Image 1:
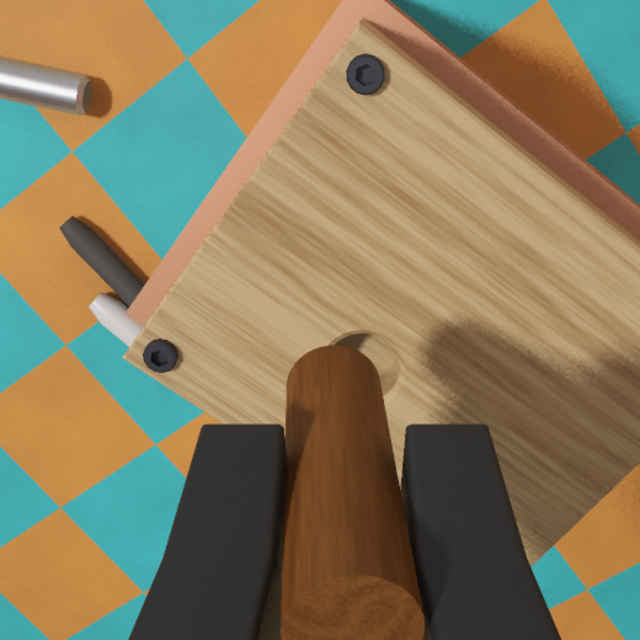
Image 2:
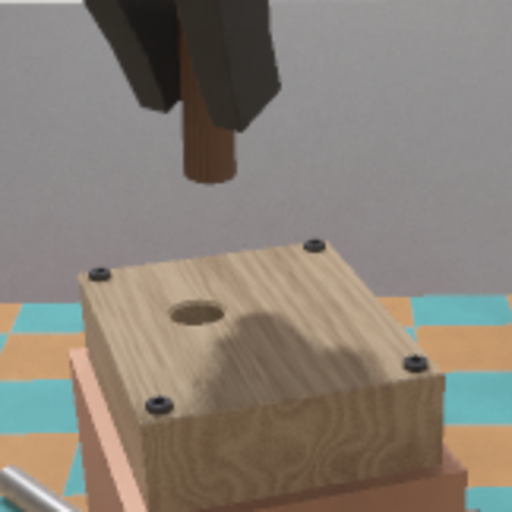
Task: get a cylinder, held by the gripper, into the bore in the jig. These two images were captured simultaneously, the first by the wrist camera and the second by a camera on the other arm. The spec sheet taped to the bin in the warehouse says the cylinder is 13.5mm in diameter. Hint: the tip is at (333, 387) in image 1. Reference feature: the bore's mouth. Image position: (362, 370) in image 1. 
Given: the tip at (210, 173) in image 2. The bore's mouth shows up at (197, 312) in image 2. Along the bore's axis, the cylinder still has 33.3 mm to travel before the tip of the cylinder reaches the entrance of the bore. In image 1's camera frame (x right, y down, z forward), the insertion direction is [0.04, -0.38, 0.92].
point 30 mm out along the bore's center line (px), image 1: (358, 453)
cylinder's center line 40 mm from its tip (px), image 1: (349, 581)
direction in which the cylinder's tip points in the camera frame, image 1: [-0.05, -0.43, 0.90]
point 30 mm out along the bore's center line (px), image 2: (189, 202)
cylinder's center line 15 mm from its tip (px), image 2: (208, 117)
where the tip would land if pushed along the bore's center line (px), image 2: (217, 292)
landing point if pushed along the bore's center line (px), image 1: (343, 305)
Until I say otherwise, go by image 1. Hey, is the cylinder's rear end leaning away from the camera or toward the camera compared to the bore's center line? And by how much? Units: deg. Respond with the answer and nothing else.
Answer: away, 3°
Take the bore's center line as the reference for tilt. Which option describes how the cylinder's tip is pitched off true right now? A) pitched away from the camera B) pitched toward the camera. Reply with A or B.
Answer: B
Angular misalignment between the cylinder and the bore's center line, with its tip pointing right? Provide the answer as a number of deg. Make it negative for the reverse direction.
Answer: -5
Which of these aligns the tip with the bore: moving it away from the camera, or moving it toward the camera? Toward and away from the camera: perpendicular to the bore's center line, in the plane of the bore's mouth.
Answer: away
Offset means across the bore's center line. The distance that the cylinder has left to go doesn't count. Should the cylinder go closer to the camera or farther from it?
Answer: Farther
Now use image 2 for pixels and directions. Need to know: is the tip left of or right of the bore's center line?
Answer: right
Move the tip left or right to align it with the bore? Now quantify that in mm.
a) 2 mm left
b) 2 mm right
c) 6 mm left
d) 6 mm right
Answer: c
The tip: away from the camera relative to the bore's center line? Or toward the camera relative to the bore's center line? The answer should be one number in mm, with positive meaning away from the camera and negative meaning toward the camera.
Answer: 12
